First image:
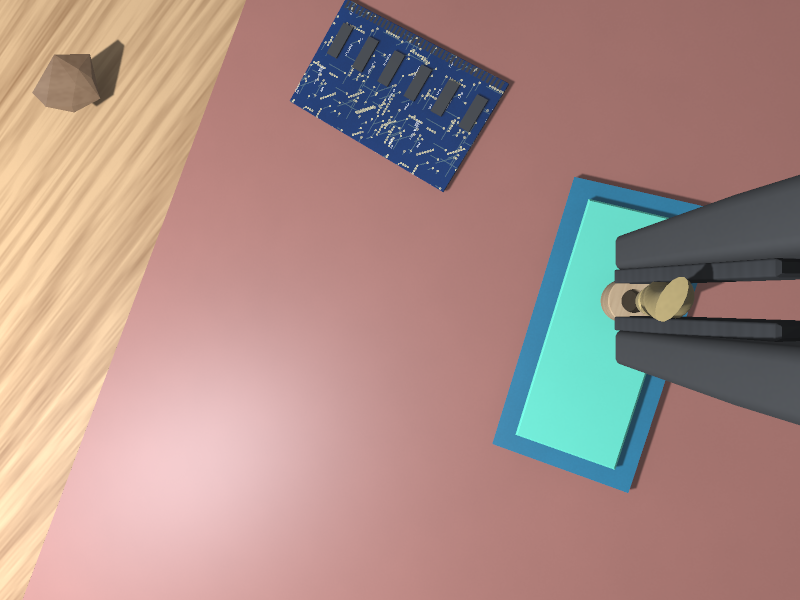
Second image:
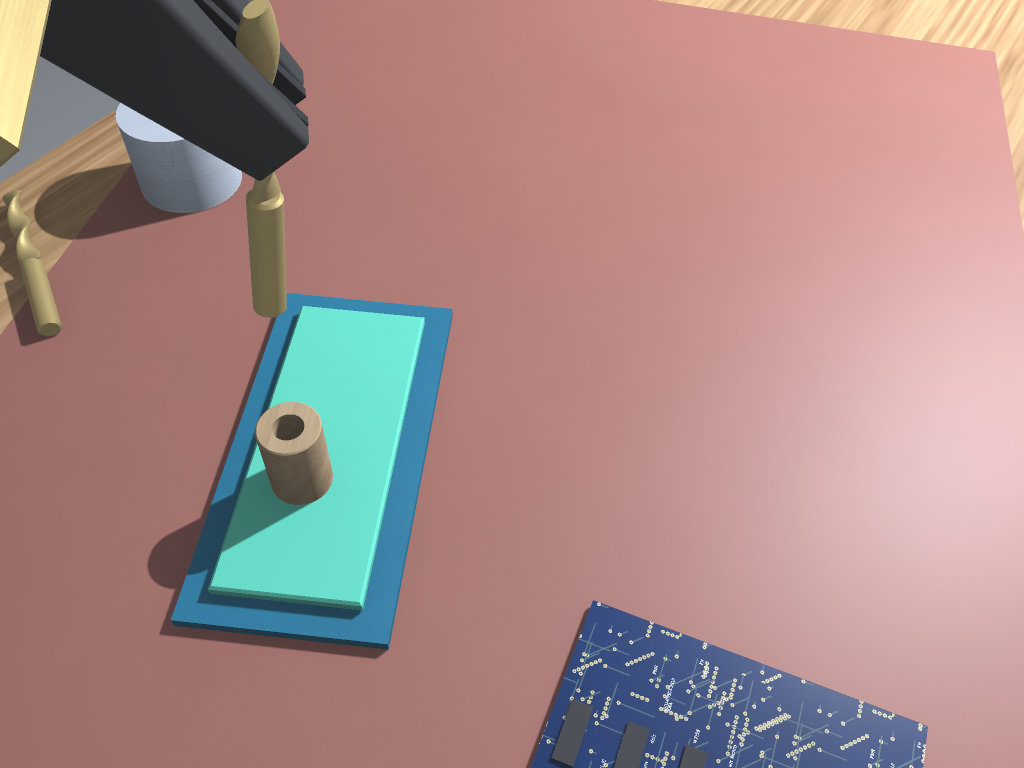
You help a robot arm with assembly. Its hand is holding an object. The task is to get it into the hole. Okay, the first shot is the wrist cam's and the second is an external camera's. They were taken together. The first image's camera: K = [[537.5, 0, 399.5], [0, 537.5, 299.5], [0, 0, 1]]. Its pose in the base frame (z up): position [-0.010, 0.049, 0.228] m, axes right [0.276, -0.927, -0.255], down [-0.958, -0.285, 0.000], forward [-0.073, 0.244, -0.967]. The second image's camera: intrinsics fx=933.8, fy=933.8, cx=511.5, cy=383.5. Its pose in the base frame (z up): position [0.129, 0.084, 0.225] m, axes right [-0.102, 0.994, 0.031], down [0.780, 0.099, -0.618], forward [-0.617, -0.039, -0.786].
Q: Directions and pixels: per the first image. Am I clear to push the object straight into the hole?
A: No. Tilt the object's tail end 8° right, pivoting on its leading end. Shift the object 2.9 mm right. Then push it straight in.
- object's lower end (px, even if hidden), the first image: (650, 301)
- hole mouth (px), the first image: (634, 300)
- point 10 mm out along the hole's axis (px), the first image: (639, 301)
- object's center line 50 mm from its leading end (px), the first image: (662, 300)
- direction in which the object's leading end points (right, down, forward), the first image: [0.39, 0.01, 0.92]
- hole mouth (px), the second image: (288, 427)
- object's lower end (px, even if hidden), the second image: (269, 307)
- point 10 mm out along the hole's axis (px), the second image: (281, 403)
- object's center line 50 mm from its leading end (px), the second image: (260, 111)
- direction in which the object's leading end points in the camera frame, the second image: [-0.17, 0.62, 0.76]
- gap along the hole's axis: 43.6 mm
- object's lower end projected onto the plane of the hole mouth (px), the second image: (299, 425)
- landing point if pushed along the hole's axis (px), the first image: (625, 301)
